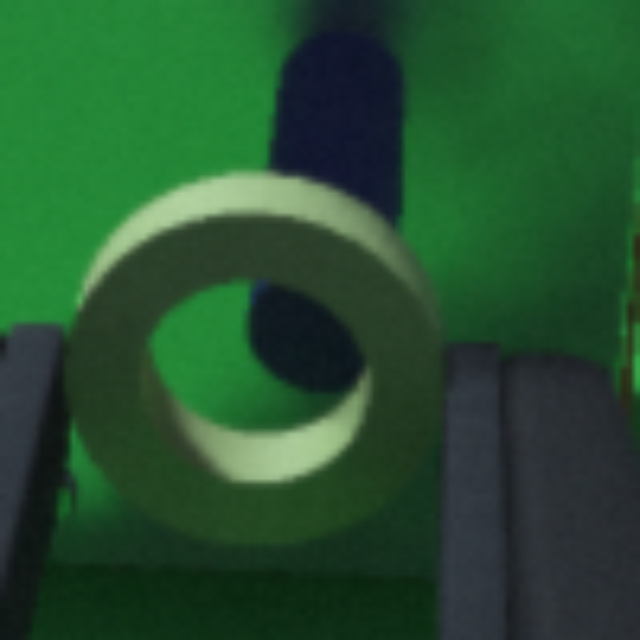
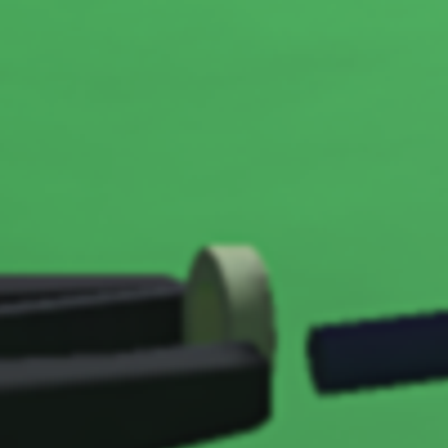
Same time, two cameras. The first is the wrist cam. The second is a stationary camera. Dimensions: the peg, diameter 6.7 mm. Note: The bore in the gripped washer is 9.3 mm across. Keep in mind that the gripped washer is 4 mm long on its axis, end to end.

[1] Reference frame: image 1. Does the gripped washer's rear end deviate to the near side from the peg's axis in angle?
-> yes
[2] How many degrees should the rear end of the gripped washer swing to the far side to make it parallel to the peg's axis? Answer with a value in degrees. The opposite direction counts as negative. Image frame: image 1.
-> 5
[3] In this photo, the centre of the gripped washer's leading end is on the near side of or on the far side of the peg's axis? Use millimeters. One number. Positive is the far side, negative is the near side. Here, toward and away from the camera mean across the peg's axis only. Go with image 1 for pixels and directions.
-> -2.6
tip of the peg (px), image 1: [321, 330]
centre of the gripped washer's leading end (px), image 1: [260, 338]
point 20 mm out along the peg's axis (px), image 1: [298, 612]
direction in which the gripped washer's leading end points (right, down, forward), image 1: [0.01, -0.40, 0.91]
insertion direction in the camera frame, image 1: [0.01, -0.49, 0.87]
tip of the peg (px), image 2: [316, 361]
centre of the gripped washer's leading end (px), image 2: [251, 331]
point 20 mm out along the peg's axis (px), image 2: [99, 388]
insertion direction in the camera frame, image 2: [0.89, -0.14, 0.44]
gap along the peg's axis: 5.2 mm
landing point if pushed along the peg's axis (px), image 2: [307, 324]
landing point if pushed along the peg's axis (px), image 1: [268, 274]
